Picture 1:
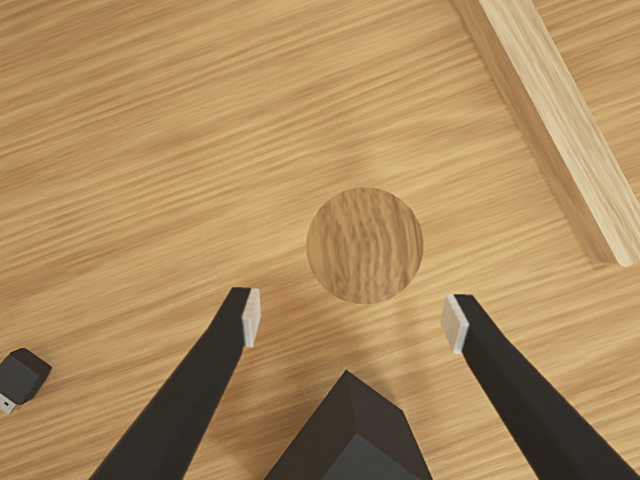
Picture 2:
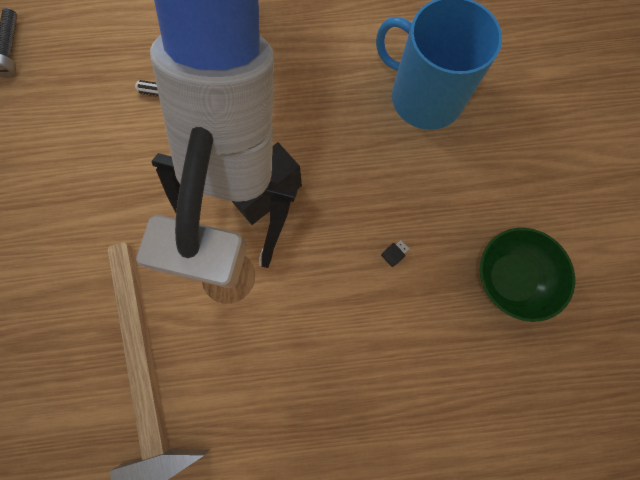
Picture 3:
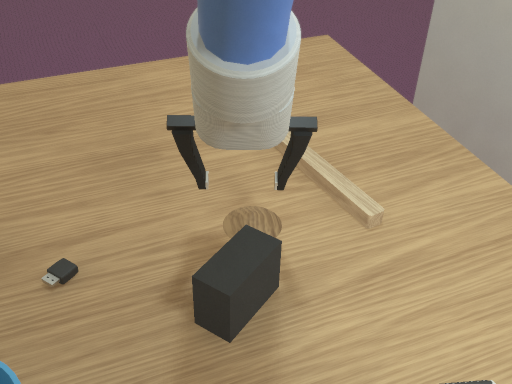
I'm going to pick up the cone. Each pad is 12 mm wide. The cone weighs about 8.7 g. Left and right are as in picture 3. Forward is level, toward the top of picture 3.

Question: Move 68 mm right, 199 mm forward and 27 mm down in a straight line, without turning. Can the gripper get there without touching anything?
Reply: Yes.
